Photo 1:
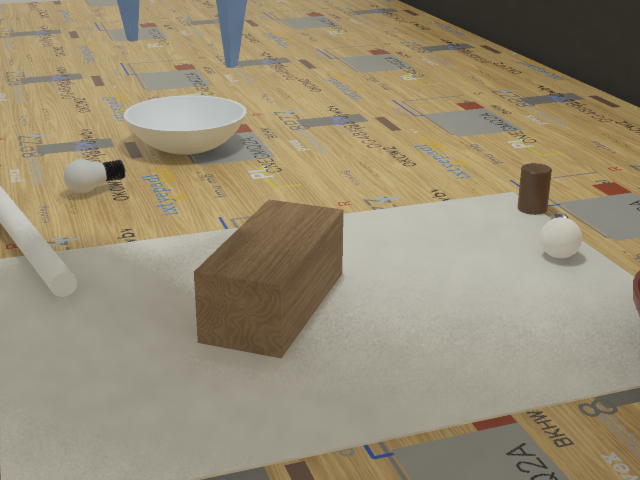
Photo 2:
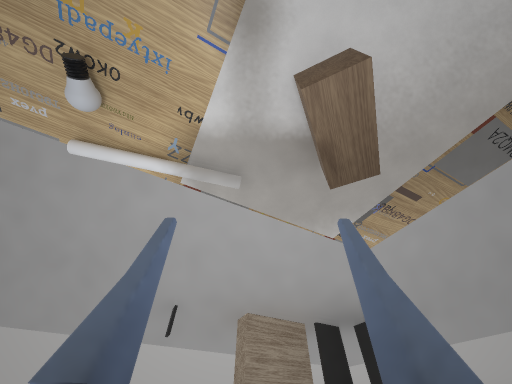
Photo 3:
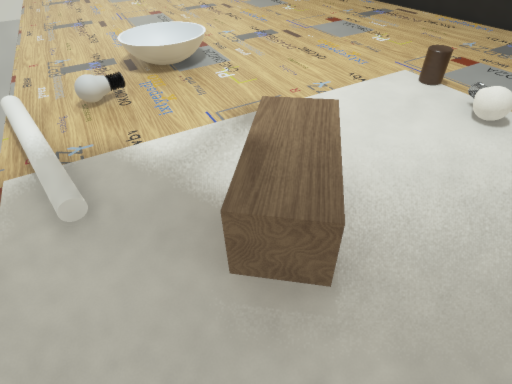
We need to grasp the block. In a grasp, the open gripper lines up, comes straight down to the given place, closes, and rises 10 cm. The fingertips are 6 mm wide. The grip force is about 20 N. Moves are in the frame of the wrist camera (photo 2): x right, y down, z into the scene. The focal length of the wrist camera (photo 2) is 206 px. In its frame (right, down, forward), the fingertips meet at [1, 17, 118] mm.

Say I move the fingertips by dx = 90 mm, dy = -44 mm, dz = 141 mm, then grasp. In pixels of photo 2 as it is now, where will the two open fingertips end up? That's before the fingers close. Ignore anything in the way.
[291, 170] and [365, 170]

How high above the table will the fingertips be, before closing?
15 mm

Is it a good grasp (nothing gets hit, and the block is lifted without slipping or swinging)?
No
